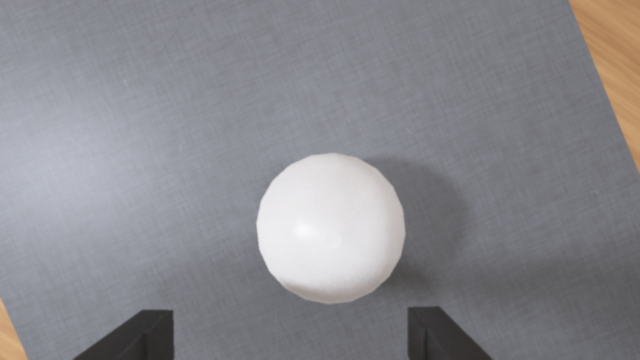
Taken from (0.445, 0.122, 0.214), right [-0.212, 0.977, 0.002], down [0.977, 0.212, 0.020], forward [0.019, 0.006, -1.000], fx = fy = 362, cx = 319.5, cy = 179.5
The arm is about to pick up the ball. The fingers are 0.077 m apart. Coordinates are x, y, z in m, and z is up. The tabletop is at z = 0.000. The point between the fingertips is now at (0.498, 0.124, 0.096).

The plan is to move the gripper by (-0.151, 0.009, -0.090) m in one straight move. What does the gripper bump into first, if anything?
Nothing

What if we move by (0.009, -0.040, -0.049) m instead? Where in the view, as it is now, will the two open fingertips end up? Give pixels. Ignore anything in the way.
(128, 286) and (293, 284)
